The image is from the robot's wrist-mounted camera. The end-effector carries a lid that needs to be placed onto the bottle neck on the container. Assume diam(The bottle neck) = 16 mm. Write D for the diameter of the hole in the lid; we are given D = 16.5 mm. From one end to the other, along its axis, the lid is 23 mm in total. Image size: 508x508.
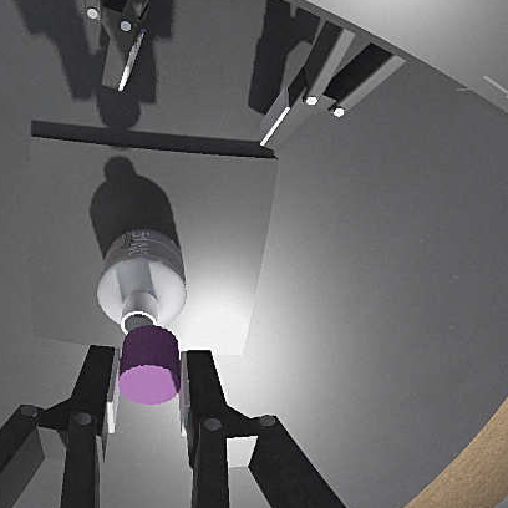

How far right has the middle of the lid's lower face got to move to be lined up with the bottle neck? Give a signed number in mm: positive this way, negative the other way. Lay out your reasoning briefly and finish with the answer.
Leading end at [150, 345], bottle neck at [138, 325]
Gap along the axis ≈ 18.1 mm
Pushed straight on, it lands at [151, 319]
Its miss has a component of 12.5 px right
Scale that way ≈ 2.36 px/mm
Offset = 12.5 / 2.36 = 5.3 mm
Answer: -5.3
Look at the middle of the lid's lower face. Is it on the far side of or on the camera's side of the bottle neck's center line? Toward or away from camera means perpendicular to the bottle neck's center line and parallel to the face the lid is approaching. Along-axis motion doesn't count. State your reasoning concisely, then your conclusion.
Leading end at [150, 345], bottle neck at [138, 325]
Gap along the axis ≈ 18.1 mm
Pushed straight on, it lands at [151, 319]
Its miss has a component of 7.0 px towards the camera
Scale that way ≈ 1.78 px/mm
Offset = 7.0 / 1.78 = 3.9 mm
Answer: Camera's side
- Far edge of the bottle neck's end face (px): [138, 339]
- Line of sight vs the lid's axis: 40°
